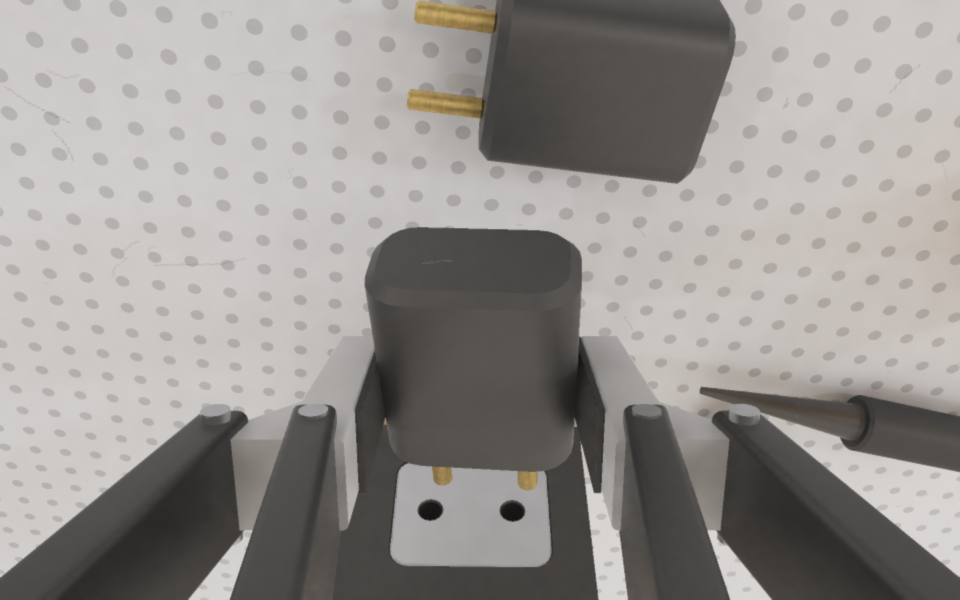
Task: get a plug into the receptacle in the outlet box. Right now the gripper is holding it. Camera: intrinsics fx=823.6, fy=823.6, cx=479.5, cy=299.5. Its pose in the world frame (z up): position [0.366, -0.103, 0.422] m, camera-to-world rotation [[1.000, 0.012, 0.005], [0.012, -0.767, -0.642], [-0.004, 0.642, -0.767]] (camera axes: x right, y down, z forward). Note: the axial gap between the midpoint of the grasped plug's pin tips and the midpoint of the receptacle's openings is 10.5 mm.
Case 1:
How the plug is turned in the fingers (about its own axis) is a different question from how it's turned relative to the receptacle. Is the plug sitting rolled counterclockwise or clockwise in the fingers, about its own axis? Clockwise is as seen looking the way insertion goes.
clockwise
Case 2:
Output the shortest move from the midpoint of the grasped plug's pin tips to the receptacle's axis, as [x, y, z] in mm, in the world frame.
[-3.0, 0.0, 0.2]
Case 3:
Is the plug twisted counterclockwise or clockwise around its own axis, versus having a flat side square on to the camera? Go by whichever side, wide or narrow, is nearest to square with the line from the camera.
clockwise
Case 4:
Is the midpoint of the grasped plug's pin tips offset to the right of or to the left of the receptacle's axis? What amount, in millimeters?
right, 3.0 mm
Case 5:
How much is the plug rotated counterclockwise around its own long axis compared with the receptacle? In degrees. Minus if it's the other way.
-5
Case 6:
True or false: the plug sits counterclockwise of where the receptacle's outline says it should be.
False.
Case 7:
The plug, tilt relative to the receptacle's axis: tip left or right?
right
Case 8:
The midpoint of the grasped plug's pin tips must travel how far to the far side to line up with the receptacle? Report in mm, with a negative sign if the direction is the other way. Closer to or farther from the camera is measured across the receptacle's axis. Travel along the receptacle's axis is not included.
-0.2
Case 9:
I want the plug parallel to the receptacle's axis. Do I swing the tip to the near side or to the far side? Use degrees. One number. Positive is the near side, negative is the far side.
0
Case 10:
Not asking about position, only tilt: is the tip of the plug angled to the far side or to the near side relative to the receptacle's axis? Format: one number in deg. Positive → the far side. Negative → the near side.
0
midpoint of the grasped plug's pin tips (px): [484, 481]
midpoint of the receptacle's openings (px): [471, 510]
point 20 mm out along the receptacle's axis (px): [471, 454]
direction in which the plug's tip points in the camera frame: [0.04, 0.77, 0.64]
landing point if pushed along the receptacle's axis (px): [484, 509]
